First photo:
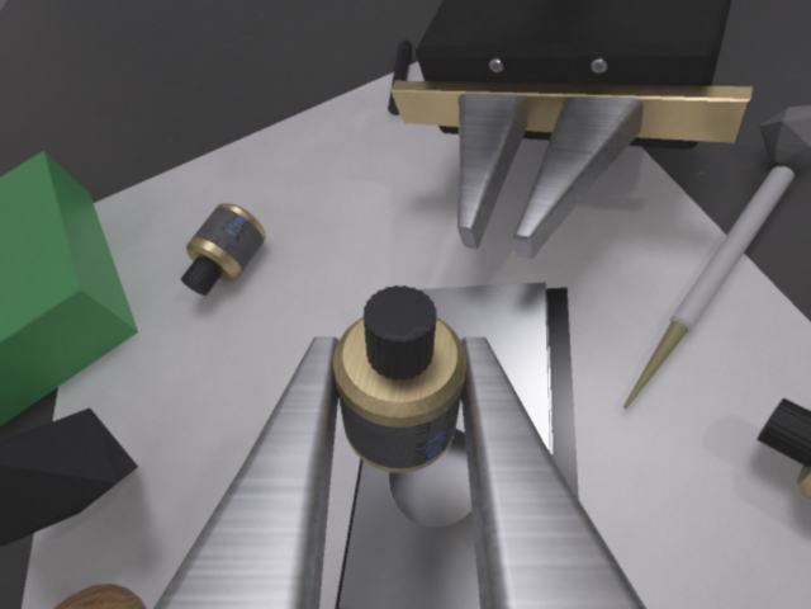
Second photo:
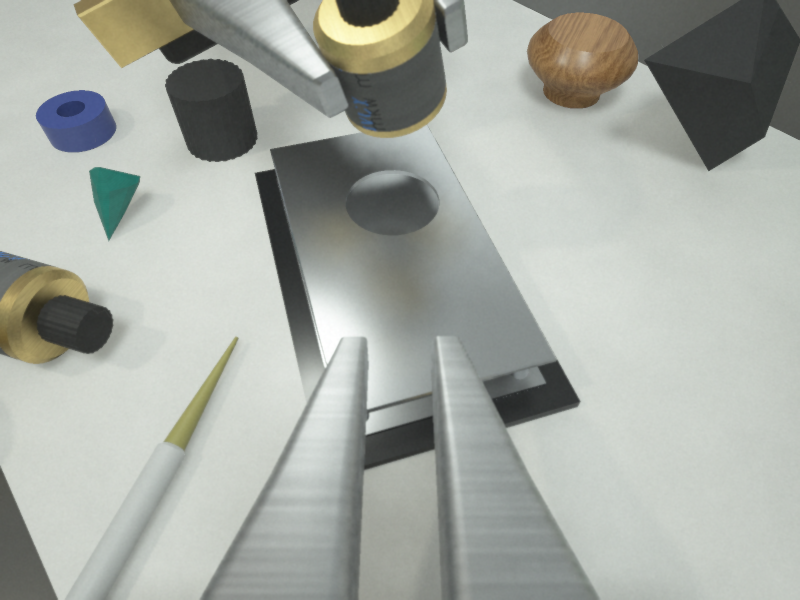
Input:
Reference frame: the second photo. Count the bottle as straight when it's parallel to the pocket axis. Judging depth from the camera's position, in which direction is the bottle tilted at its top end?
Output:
Toward the camera's position
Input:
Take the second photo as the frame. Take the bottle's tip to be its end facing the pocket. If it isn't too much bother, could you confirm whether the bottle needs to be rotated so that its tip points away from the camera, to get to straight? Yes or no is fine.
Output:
No
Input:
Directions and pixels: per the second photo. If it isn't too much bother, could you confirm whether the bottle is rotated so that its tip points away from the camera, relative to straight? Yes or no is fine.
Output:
Yes
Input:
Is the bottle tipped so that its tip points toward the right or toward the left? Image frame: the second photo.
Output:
Its tip points toward the right.
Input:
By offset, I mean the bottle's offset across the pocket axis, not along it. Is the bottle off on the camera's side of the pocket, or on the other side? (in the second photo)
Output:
the camera's side
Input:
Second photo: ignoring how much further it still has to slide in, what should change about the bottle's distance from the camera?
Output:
make it farther
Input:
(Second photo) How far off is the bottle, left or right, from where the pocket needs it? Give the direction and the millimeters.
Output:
1.3 mm right
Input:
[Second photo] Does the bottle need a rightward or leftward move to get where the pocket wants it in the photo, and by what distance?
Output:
Leftward, 1.3 mm
